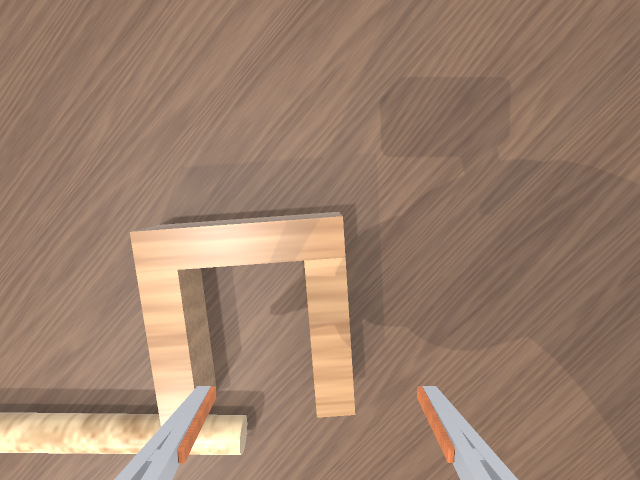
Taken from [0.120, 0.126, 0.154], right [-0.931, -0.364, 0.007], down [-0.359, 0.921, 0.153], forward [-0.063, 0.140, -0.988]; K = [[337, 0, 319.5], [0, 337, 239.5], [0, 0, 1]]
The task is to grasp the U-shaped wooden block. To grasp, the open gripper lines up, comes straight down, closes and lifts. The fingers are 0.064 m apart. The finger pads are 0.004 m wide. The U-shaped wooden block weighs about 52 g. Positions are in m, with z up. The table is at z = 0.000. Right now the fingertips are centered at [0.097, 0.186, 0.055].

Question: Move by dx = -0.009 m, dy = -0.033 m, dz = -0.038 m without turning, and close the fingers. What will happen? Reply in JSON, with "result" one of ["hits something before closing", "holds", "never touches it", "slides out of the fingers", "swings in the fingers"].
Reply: {"result": "holds"}

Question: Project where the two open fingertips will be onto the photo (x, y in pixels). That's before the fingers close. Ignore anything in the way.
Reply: [288, 277] and [442, 278]

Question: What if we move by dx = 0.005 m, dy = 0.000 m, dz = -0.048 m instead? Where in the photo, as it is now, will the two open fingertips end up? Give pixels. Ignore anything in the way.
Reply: [236, 325] and [376, 325]

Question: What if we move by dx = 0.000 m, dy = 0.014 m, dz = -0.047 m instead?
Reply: [236, 356] and [375, 356]

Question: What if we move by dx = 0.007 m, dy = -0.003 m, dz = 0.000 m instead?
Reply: [197, 376] and [399, 376]

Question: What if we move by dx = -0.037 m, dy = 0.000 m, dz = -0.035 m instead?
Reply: [323, 372] and [472, 372]
